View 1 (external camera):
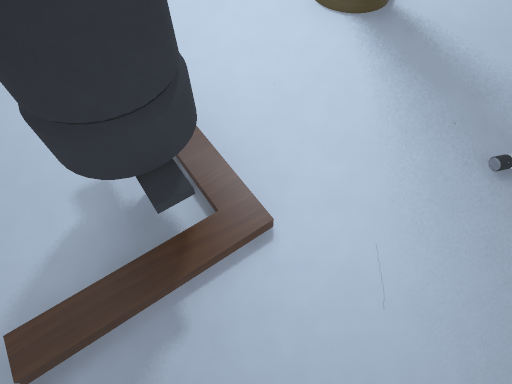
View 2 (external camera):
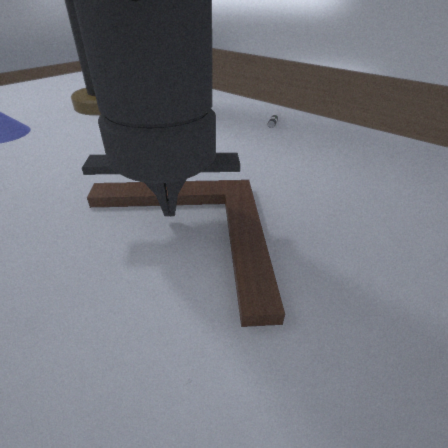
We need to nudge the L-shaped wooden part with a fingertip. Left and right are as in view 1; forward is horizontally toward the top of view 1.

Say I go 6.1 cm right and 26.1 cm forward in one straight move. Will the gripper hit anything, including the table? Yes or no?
Yes
